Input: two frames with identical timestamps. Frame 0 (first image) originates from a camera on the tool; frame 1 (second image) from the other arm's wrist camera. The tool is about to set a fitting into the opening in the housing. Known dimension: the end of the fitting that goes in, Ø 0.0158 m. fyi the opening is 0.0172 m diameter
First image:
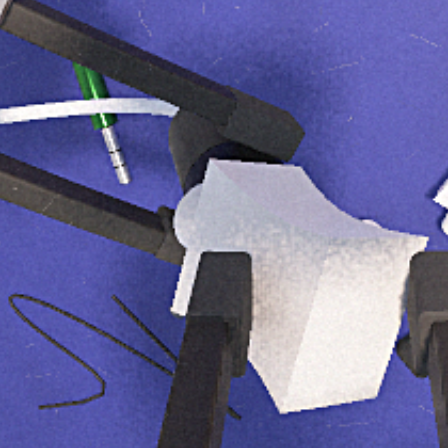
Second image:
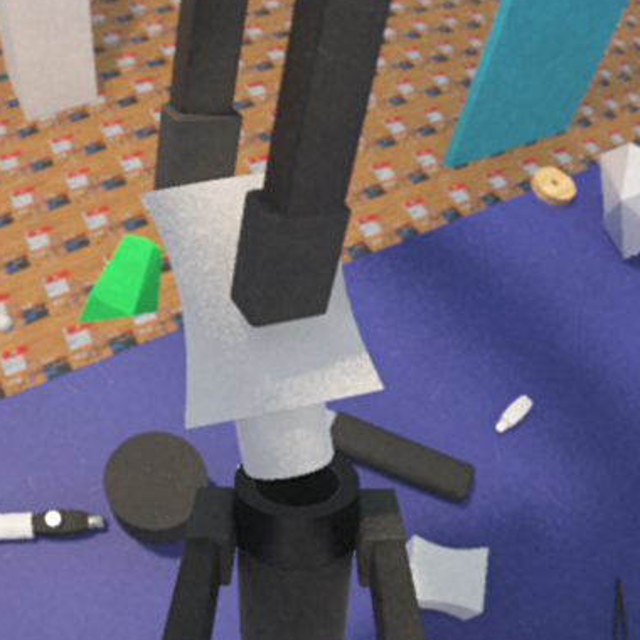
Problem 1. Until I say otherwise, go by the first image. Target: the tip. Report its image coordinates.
(205, 215)
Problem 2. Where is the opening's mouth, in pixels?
(248, 214)
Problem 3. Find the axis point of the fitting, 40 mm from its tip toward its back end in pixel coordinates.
(323, 302)
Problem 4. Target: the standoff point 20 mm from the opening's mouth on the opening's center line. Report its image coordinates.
(268, 258)
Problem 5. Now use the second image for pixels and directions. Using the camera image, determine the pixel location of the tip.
(289, 464)
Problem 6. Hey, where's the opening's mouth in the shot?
(297, 479)
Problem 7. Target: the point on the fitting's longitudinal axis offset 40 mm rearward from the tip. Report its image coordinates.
(248, 237)
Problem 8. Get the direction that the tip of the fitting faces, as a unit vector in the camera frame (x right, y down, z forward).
[0.18, 0.98, 0.03]
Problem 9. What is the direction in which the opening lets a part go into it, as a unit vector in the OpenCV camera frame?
[-0.01, 0.94, 0.34]
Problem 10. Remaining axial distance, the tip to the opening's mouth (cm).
1.36 cm
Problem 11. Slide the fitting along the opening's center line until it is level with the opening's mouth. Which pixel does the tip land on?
(288, 523)
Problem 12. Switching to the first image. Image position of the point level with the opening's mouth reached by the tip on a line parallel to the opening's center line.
(195, 186)
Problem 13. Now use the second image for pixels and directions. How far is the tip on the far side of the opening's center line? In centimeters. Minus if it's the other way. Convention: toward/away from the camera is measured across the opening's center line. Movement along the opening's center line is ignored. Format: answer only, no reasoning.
-1.45
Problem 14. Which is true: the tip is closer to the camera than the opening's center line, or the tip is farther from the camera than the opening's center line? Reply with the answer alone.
closer
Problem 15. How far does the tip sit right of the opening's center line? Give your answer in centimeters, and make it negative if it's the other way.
-0.15
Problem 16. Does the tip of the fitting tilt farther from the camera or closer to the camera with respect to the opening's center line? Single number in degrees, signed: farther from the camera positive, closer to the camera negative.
-18
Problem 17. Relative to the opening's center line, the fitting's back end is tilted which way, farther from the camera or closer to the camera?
farther
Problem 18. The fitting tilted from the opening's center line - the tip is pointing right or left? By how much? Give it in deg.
right, 11°
